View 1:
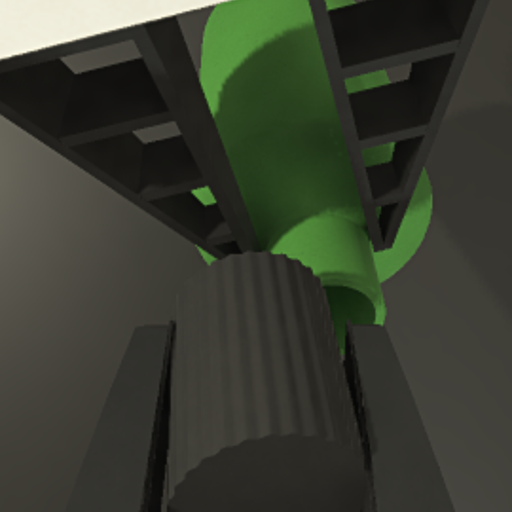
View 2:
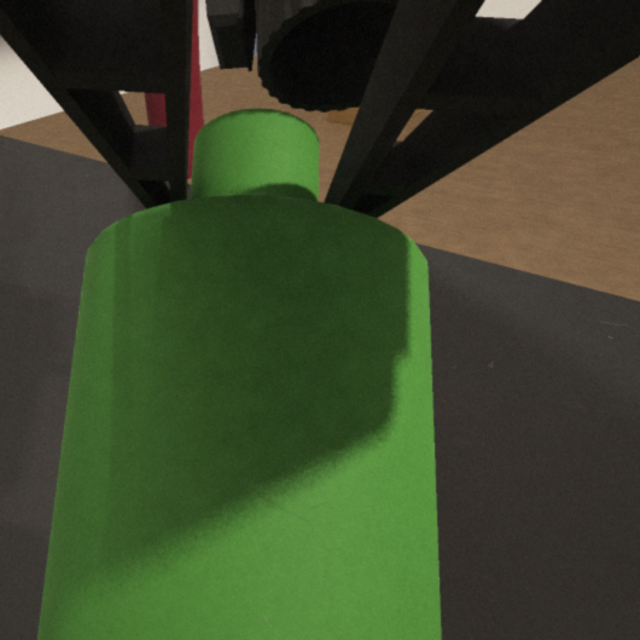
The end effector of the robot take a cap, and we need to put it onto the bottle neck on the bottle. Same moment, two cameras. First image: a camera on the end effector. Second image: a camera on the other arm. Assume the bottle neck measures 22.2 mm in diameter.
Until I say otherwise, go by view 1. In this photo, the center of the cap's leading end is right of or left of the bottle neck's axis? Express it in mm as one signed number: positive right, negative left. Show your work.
Leading end at (250, 310), bottle neck at (328, 319)
Gap along the axis ≈ 6.3 mm
Pushed straight on, it lands at (249, 279)
Its miss has a component of 74.8 px left
Scale that way ≈ 5.41 px/mm
Offset = 74.8 / 5.41 = 13.8 mm
=> -13.8
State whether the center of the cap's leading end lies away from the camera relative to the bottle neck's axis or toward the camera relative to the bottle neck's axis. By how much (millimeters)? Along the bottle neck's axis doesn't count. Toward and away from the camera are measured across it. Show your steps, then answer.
View 1: leading end at (250, 310), bottle neck at (328, 319)
View 2: leading end at (343, 60), bottle neck at (255, 145)
Let g be the gap along the axis, d the offset away from view 1's camera, and s the offset to the right in view 1
s ≈ -13.8 mm
In view 1 it looks -3.0 mm out along the axis: 0.8 g + 0.59 d + 0.04 s = -3.0
In view 2 it looks 12.7 mm out along the axis: 0.84 g - 0.54 d - 0.04 s = 12.7
Solving: g = 6.3 mm, d = -12.7 mm
=> Toward, 12.7 mm
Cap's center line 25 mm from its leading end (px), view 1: (267, 471)
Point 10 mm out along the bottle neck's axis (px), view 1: (336, 372)
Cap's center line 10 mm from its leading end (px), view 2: (339, 5)
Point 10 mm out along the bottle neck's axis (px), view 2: (258, 97)
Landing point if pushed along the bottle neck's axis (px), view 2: (343, 95)
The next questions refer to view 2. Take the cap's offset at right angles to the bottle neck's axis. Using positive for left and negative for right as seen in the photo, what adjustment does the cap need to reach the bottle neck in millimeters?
+14.0 mm
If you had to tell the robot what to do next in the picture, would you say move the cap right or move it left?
I'd say move it left.
